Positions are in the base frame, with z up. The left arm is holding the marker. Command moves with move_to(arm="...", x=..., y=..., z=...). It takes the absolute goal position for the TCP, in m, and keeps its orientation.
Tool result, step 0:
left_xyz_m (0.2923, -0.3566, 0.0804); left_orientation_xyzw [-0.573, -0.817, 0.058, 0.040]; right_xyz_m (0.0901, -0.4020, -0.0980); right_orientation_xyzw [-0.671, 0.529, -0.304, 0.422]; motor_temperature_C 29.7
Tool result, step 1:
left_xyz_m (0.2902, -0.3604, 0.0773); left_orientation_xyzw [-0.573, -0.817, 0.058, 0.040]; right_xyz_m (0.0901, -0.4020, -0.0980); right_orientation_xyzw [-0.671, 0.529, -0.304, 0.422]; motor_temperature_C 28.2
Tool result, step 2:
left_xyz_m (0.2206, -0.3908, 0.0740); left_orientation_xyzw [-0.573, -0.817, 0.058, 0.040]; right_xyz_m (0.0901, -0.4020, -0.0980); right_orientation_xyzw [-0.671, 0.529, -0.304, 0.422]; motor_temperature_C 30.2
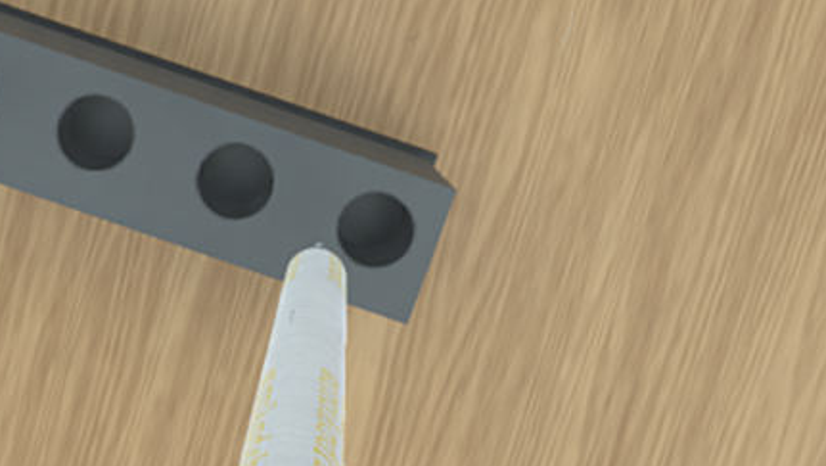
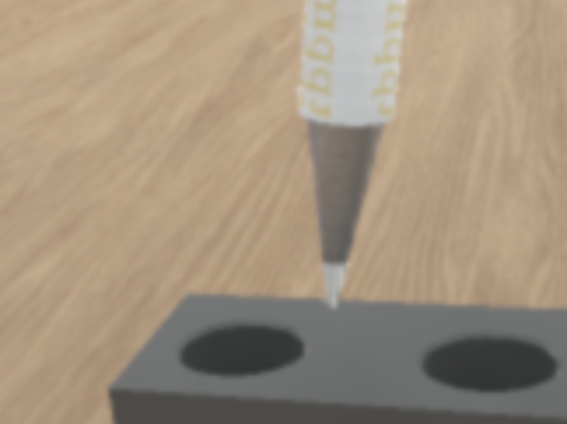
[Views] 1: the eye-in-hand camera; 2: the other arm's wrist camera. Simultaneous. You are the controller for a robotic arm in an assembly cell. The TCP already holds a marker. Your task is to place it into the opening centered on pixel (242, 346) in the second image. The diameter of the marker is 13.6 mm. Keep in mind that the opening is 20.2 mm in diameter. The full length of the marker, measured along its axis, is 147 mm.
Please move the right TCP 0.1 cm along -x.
move_to(arm="right", x=0.0891, y=-0.4020, z=-0.0980)
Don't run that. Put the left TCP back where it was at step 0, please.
move_to(arm="left", x=0.2923, y=-0.3566, z=0.0804)
